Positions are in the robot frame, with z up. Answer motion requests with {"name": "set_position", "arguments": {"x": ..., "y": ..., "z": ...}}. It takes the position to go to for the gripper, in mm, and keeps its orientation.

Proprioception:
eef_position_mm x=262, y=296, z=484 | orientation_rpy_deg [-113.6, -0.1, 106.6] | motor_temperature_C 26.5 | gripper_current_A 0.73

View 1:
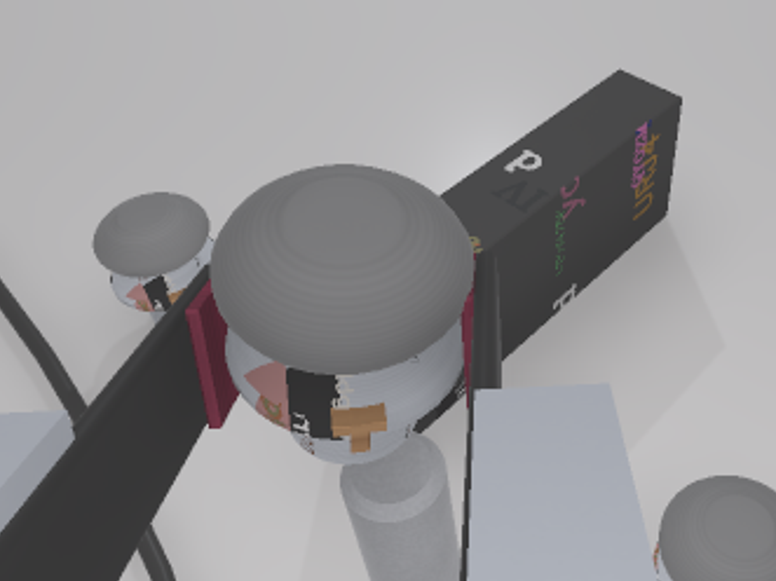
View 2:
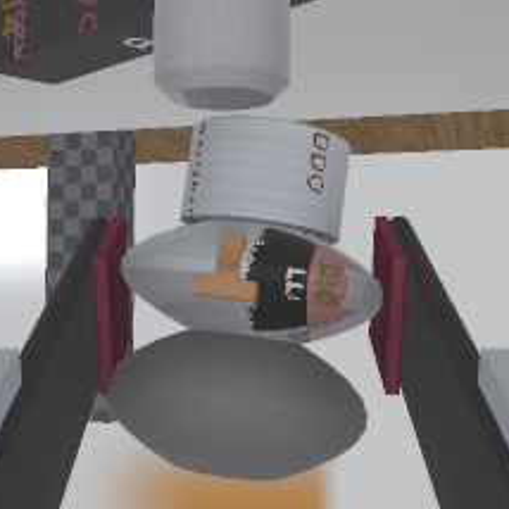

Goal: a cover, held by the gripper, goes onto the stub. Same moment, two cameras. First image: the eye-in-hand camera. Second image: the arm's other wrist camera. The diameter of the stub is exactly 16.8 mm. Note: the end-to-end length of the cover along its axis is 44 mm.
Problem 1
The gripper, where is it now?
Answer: x=262, y=296, z=484
